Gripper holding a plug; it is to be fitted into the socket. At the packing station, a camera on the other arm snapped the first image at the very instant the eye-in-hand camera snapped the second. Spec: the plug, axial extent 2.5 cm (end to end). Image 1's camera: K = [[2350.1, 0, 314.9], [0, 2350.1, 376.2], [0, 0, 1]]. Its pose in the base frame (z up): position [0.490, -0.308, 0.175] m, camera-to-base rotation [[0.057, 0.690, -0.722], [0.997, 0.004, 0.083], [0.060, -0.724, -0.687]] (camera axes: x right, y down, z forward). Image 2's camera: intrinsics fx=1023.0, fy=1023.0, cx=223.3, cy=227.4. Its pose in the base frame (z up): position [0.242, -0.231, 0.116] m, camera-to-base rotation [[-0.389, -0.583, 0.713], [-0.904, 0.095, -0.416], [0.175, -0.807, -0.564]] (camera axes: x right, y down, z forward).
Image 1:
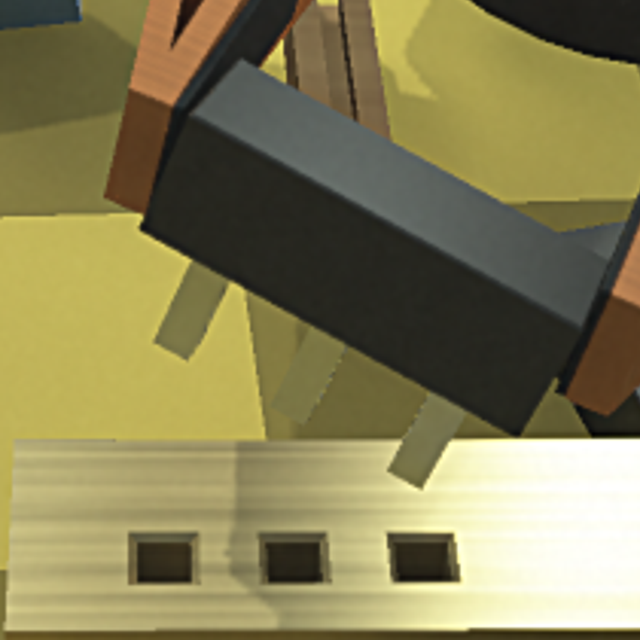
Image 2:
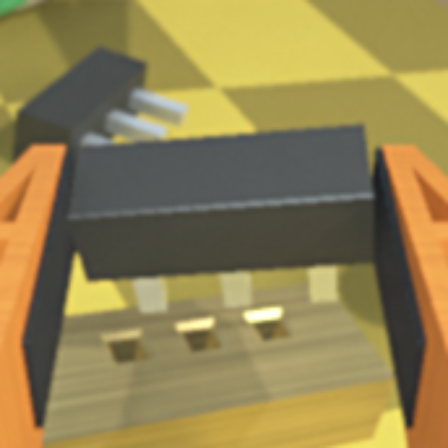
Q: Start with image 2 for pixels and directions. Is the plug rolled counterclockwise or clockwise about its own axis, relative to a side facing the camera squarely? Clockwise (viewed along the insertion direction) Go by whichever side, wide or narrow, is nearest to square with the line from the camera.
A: clockwise

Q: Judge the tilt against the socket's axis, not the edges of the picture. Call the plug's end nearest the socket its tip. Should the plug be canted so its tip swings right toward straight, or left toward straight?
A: Left

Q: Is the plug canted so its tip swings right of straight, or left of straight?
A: Right

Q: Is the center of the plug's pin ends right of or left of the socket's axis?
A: right

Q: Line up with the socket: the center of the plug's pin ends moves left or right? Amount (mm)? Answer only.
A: 3.9 mm left

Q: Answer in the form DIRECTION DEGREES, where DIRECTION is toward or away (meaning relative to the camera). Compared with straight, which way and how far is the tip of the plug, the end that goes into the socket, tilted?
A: away 15

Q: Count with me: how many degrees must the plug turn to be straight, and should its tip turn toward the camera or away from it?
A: 15 degrees, toward the camera.

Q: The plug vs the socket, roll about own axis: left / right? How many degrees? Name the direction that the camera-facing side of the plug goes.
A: 23° left

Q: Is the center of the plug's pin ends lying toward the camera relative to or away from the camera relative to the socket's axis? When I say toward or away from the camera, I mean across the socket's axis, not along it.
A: toward
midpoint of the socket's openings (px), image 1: (294, 557)
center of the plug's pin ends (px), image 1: (292, 406)
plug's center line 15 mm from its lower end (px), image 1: (358, 280)
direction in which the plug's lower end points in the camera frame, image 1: [-0.39, 0.74, 0.56]
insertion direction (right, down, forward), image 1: [-0.06, 0.72, 0.69]
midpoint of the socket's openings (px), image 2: (202, 335)
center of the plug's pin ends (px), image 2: (238, 296)
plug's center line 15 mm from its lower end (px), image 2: (227, 224)
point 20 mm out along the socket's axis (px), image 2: (225, 230)
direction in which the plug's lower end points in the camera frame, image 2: [0.11, 0.68, 0.73]
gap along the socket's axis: 13.1 mm
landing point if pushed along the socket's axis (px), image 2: (222, 364)
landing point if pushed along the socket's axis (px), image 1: (285, 505)

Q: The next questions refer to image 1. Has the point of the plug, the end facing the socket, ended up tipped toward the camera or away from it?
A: Toward the camera

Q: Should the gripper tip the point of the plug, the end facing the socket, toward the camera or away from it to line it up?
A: Away from it
